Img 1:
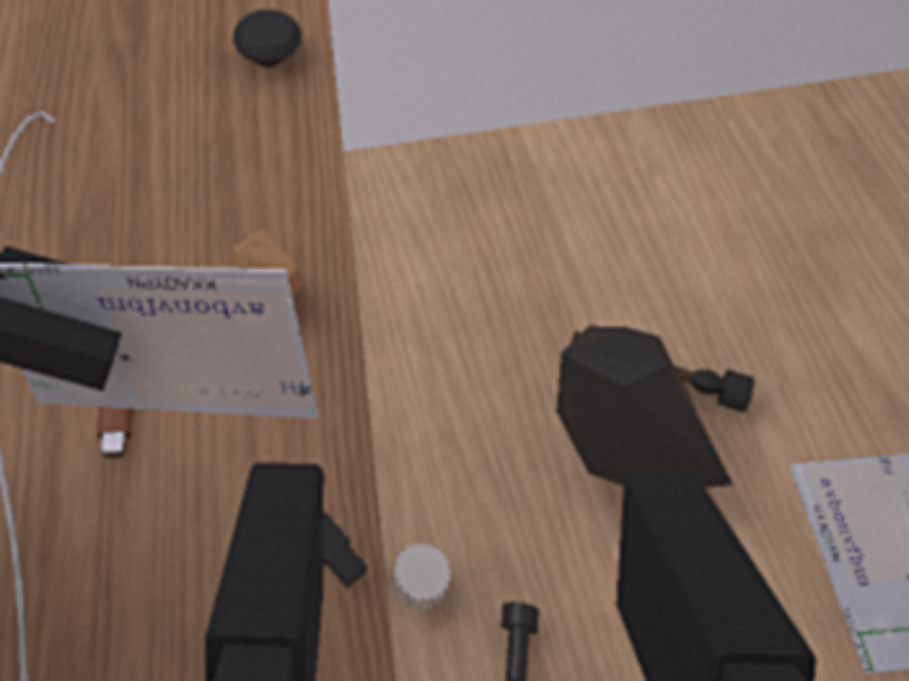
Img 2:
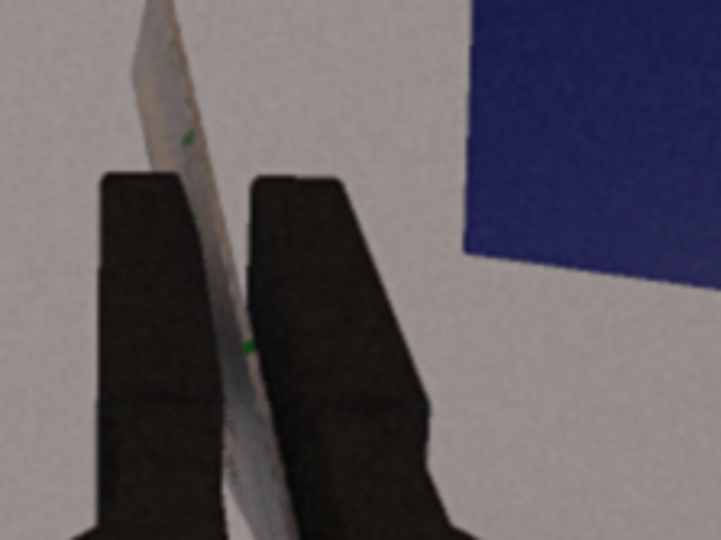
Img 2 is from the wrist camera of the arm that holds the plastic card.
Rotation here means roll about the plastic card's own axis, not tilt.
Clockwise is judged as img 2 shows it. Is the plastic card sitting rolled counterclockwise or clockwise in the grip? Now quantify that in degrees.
counterclockwise, 13.0 degrees
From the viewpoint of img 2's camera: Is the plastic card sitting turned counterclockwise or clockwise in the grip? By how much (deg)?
counterclockwise, 13.0 degrees
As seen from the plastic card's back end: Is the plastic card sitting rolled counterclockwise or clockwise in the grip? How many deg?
counterclockwise, 13.0 degrees
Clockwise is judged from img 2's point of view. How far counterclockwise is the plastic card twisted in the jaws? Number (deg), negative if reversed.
13.0
